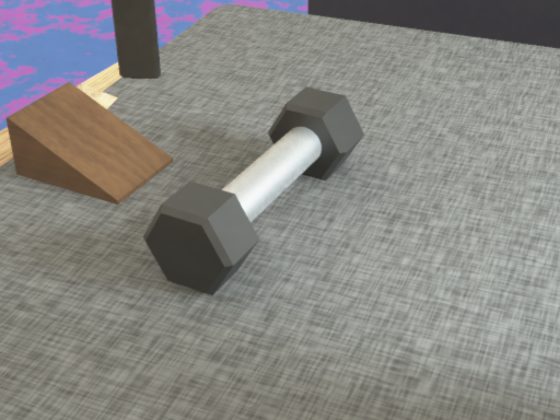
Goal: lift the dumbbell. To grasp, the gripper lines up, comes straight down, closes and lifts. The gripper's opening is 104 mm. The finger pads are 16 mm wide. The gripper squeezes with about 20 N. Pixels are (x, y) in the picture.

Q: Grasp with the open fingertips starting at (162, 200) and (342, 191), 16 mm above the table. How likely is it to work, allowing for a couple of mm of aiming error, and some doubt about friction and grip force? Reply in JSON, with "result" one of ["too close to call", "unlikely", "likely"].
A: {"result": "too close to call"}
